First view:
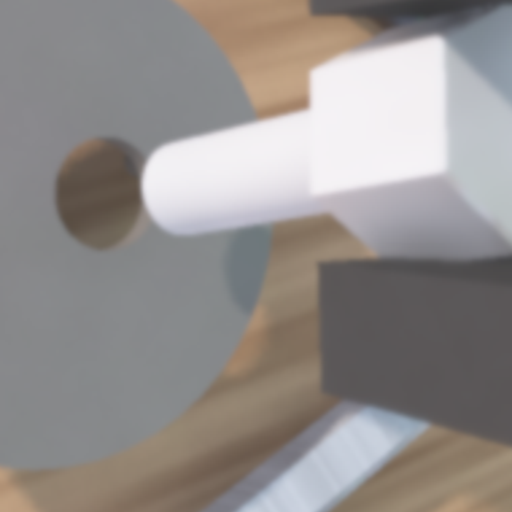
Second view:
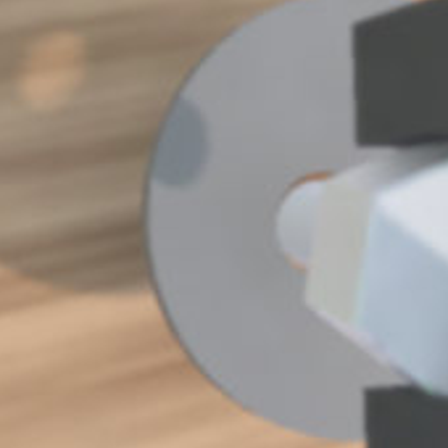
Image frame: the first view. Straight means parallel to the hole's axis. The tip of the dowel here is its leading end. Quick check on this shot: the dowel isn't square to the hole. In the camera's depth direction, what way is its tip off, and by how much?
Toward the camera, 7°
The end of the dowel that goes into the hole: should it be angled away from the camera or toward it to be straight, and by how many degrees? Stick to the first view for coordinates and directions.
Away from the camera, 7°
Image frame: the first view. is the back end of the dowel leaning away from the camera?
yes
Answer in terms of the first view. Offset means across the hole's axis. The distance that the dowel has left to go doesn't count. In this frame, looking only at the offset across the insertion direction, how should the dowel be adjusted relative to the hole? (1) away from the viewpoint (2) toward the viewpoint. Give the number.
2
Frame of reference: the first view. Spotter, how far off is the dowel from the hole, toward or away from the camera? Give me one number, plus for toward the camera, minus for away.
-5 mm
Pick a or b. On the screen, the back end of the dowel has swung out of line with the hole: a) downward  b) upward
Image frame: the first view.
b
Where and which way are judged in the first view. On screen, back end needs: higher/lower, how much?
Lower, 4°
